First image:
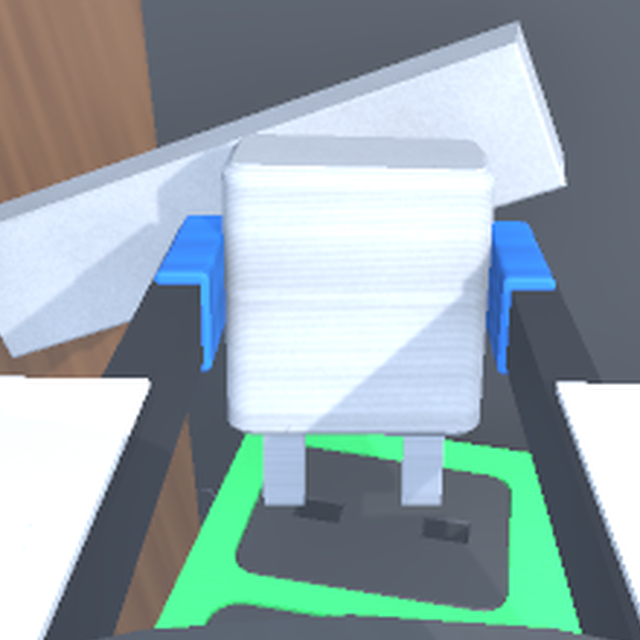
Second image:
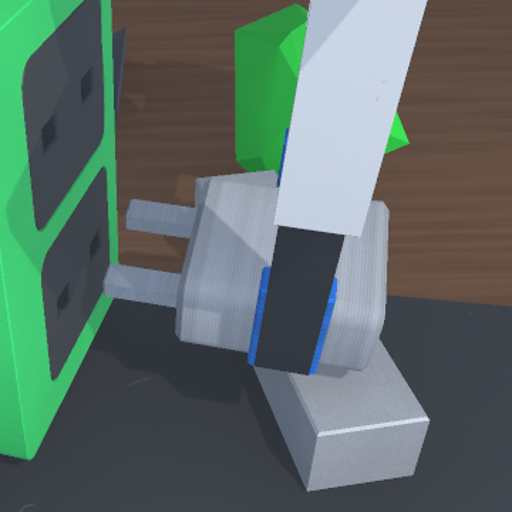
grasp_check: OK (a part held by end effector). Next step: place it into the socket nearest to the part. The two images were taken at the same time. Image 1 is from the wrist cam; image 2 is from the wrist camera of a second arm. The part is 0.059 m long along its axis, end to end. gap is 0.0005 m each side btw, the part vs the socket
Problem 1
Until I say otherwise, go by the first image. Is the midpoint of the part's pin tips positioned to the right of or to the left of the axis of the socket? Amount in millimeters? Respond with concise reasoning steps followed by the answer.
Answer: Tip at (353, 499), socket at (382, 518)
Gap along the axis ≈ 7.6 mm
Pushed straight in, it lands at (349, 536)
Its miss has a component of 30.6 px left
Scale that way ≈ 5.96 px/mm
Offset = 30.6 / 5.96 = 5.1 mm
Answer: Left, 5.1 mm
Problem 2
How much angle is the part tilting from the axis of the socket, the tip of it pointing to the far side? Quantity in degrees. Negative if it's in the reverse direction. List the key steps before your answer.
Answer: If it were straight, the part would be seen about 52° from end-on
It's seen about 55° from end-on
Its rear end leans 55 - 52 = 3° to the far side, so its tip points to the near side
Answer: -3
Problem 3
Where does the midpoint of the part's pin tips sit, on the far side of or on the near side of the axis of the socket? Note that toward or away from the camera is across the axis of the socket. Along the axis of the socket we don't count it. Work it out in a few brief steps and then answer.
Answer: The first image: tip at (353, 499), socket at (382, 518)
The second image: tip at (116, 245), socket at (80, 271)
Let g be the gap along the axis, d the offset away from the first image's camera, and s the offset to the right in the first image
s ≈ -5.1 mm
In the first image it looks 2.5 mm out along the axis: 0.78 g + 0.63 d + 0.01 s = 2.5
In the second image it looks -7.4 mm across the axis (down is positive): 0.73 d + 0.69 s = -7.4
Solving: g = 7.6 mm, d = -5.3 mm
Answer: Near side
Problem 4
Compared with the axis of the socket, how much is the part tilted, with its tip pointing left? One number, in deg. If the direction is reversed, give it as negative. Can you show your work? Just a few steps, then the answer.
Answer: Tip at (353, 499)
50 mm back along its center line: (358, 207)
If it were straight, that would be at (382, 216)
The difference has a component of 24.4 px left
At about 6.91 px/mm, that's 24.4 / 6.91 = 3.5 mm
Its rear end leans asin(3.5 / 50) = 4° that way, so its tip points right
Answer: -4
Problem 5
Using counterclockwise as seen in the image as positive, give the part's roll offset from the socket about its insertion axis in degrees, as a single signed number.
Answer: 9
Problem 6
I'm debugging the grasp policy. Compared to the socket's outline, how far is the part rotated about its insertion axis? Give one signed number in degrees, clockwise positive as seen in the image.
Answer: -9°
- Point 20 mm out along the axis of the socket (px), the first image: (393, 419)
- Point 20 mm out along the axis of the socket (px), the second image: (163, 286)
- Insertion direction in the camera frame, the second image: [-0.95, -0.17, 0.24]
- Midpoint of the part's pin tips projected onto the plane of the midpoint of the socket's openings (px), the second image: (85, 240)
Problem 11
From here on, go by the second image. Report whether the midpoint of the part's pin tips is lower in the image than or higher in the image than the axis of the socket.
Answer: Higher
